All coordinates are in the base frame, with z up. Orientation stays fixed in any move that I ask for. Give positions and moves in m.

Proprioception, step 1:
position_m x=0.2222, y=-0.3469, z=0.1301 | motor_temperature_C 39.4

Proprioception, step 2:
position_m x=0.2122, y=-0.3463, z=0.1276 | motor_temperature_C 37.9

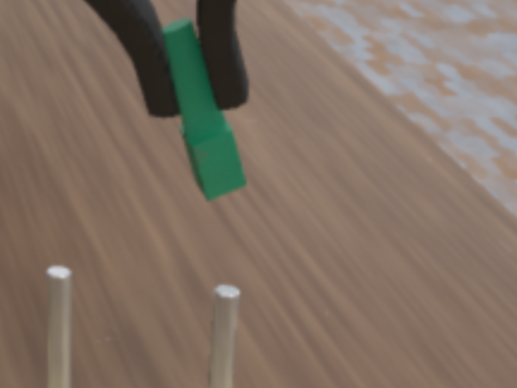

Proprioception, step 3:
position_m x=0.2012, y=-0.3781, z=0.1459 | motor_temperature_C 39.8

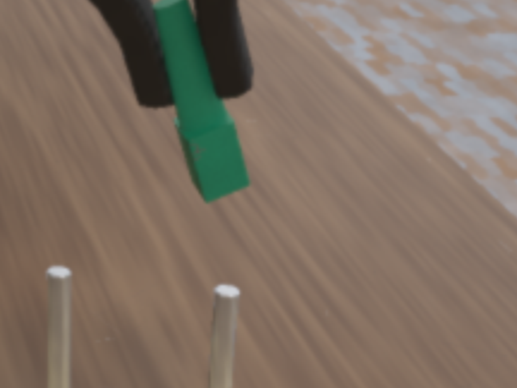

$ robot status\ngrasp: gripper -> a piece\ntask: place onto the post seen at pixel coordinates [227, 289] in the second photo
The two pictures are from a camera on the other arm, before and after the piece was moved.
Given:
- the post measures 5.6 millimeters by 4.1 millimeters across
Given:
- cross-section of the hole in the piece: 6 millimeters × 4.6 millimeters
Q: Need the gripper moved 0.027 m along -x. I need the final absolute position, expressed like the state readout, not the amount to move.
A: x=0.1742, y=-0.3781, z=0.1459
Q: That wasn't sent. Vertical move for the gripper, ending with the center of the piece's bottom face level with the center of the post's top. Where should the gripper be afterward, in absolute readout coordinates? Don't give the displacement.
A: x=0.2012, y=-0.3781, z=0.1190
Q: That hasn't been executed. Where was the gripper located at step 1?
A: x=0.2222, y=-0.3469, z=0.1301
